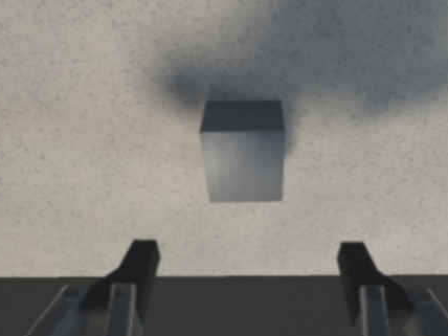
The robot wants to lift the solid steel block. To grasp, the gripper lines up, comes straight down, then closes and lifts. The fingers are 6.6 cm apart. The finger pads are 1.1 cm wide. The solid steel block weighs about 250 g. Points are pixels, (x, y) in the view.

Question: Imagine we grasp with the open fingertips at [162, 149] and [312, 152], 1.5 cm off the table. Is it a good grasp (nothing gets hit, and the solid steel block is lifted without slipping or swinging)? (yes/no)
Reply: yes
